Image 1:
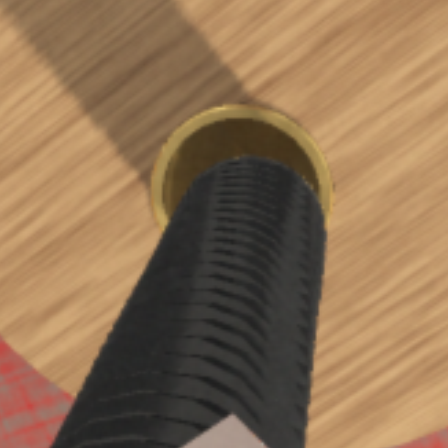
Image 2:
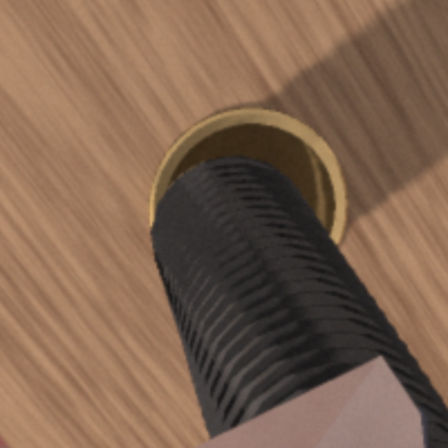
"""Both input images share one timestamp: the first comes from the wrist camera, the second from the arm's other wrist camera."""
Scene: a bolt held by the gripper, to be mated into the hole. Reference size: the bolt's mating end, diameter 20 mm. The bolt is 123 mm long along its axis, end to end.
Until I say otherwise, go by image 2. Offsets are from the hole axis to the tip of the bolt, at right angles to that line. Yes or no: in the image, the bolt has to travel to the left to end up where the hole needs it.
No
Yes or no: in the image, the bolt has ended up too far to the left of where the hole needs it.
Yes
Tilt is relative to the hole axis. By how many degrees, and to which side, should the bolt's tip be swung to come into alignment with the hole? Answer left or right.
2.3 degrees, left
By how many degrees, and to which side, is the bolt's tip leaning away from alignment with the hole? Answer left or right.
2.3 degrees, right
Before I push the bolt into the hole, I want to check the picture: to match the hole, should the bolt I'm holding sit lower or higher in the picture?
higher
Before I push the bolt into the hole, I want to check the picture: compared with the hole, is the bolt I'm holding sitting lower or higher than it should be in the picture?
lower
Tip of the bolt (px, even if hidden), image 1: (252, 224)
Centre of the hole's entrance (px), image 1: (240, 195)
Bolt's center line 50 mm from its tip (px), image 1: (203, 384)
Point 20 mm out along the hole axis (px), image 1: (225, 234)
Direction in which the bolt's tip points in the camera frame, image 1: [0.22, -0.19, 0.96]
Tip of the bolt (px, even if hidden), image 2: (231, 234)
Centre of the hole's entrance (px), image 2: (251, 211)
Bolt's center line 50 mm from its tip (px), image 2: (304, 384)
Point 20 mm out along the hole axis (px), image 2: (284, 260)
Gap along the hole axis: 0.4 cm
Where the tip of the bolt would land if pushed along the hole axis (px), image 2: (225, 225)
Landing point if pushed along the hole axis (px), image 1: (254, 217)
